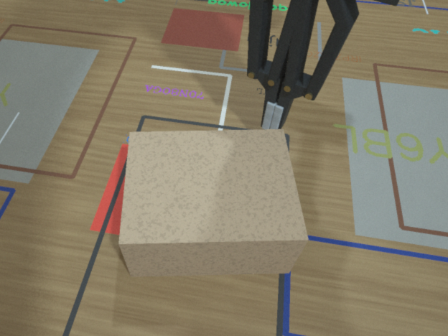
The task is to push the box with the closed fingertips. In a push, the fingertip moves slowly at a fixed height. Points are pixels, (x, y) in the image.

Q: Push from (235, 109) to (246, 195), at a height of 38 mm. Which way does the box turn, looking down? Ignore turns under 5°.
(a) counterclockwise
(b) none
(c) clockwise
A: c
